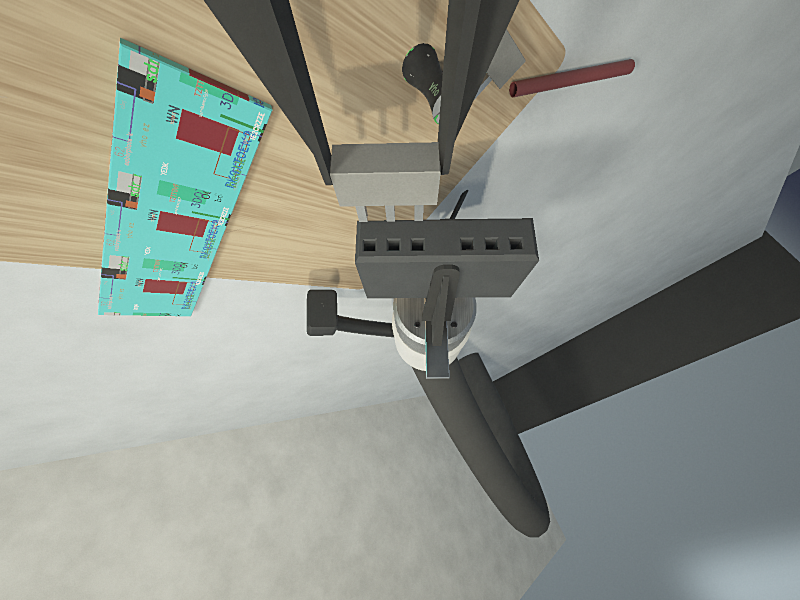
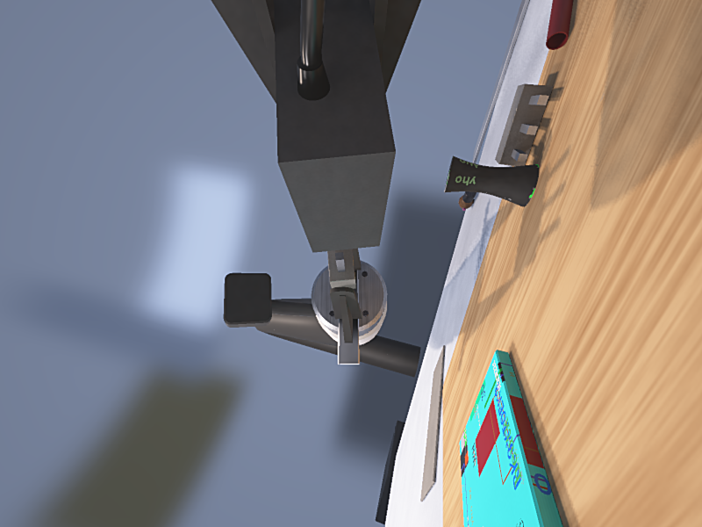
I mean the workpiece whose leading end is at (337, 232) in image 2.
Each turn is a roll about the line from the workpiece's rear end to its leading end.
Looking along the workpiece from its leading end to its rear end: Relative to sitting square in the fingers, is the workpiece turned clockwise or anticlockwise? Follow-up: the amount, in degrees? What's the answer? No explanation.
5° anticlockwise

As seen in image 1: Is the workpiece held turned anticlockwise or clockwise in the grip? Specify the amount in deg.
5° clockwise

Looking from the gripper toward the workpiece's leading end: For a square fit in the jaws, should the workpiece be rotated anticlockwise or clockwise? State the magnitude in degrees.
5° anticlockwise
